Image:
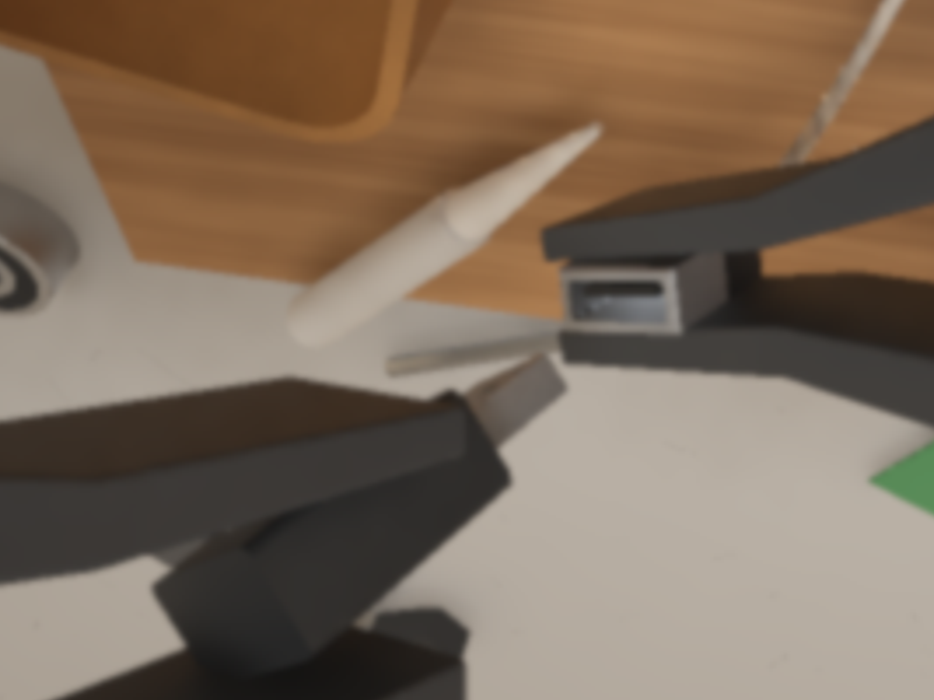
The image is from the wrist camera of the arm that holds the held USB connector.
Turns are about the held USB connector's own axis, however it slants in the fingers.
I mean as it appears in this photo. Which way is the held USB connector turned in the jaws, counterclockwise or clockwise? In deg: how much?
23.8° counterclockwise
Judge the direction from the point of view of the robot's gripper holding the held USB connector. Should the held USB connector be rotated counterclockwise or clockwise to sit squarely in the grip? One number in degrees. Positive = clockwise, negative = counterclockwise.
23.8
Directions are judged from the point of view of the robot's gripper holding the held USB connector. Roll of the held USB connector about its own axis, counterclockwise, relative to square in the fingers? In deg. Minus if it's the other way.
23.8
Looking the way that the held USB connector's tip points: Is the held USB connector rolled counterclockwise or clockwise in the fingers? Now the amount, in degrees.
23.8° counterclockwise
